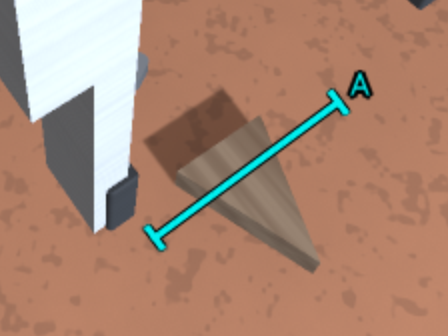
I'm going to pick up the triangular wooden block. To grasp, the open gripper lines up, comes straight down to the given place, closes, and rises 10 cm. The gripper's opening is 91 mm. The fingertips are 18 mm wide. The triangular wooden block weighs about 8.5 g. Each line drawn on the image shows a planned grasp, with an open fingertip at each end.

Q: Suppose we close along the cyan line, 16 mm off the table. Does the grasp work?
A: No.
